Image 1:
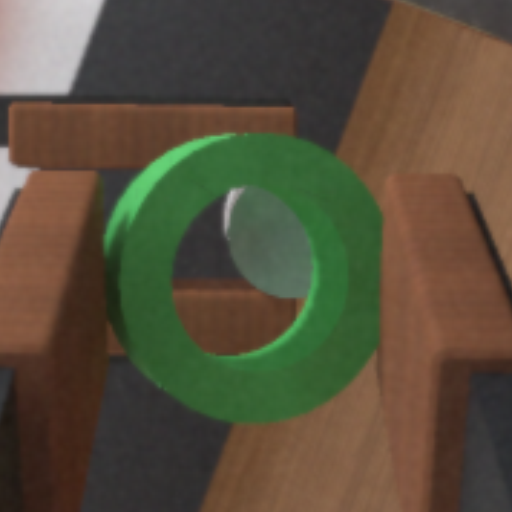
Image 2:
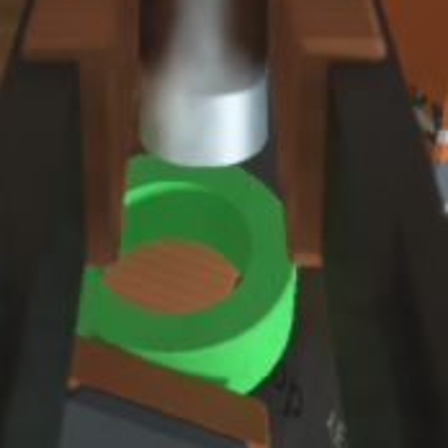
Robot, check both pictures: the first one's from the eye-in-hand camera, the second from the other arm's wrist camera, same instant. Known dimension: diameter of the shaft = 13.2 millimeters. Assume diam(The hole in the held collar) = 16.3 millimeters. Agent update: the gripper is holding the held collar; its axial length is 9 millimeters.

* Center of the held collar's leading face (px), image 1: [231, 269]
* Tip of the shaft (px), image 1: [292, 233]
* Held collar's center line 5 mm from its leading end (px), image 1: [247, 273]
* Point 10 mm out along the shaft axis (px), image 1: [293, 236]
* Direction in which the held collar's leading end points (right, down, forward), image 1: [-0.29, 0.01, 0.96]
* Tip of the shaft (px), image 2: [203, 135]
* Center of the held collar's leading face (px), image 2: [172, 243]
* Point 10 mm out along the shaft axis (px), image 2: [203, 221]
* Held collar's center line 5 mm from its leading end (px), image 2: [172, 275]
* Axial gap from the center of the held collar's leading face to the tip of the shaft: 8.9 mm
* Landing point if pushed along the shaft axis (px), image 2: [171, 162]
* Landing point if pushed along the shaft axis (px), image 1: [234, 263]
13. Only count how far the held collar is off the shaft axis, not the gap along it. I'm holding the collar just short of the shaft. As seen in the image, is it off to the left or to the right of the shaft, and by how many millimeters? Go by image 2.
To the left, 3.2 mm
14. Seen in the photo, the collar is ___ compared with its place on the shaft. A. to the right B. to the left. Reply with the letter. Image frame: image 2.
B
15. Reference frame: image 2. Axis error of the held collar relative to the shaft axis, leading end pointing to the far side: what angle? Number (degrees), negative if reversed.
-18
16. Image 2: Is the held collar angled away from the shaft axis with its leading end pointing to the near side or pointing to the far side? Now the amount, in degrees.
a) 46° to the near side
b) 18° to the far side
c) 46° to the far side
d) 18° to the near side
d
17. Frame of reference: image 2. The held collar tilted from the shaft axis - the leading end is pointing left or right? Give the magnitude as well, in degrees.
Right, 1°
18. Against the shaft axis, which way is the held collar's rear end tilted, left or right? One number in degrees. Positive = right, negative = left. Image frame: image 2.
-1
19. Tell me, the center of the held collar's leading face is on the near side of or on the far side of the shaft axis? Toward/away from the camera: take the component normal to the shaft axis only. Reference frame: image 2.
Near side
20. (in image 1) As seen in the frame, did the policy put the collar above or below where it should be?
Below
